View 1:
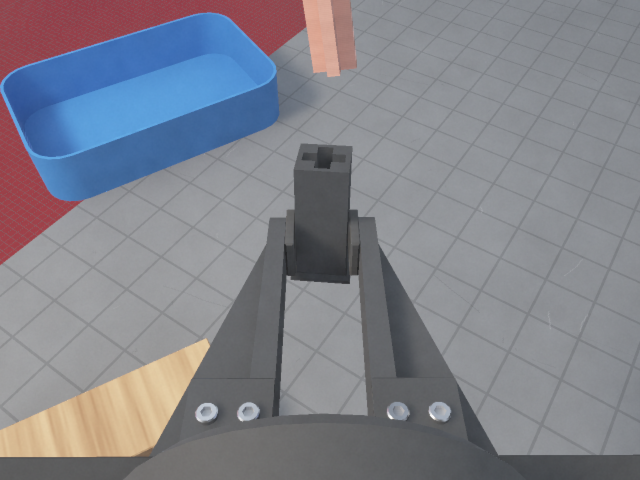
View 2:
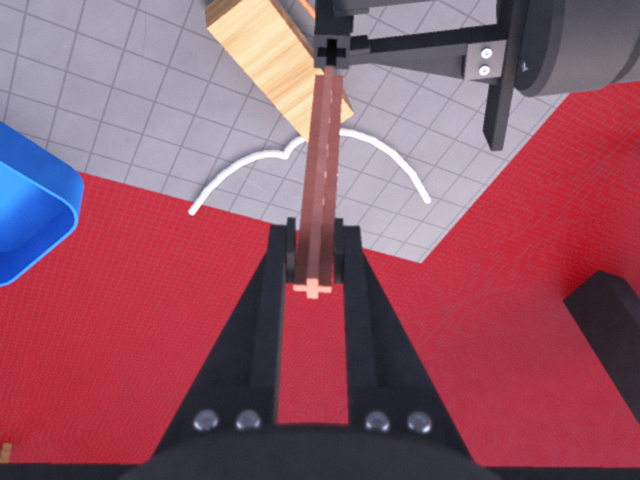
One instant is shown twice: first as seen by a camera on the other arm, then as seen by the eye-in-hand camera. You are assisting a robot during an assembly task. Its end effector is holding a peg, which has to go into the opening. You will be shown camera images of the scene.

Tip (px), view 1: [335, 68]
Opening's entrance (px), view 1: [324, 157]
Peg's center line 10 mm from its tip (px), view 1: [329, 24]
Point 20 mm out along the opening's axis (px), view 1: [324, 83]
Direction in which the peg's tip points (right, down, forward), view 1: [0.14, 0.80, 0.58]
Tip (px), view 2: [329, 78]
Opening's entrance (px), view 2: [331, 52]
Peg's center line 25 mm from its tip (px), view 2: [325, 126]
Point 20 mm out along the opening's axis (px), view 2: [329, 79]
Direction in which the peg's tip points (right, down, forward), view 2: [0.06, -0.81, 0.58]
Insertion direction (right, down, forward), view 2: [0.05, -0.72, 0.69]
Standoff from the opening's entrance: 23.7 mm
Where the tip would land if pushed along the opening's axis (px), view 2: [331, 46]
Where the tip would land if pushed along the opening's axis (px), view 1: [333, 157]
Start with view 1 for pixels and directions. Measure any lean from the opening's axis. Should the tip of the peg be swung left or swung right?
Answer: It should be swung left.
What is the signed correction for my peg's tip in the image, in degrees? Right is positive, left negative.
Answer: -8°
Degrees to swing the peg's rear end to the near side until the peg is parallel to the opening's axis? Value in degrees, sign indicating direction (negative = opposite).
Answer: 1
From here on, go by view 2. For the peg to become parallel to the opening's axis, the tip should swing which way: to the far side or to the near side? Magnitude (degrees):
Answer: 8° to the far side
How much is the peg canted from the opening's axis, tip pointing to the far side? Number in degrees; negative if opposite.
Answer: -8
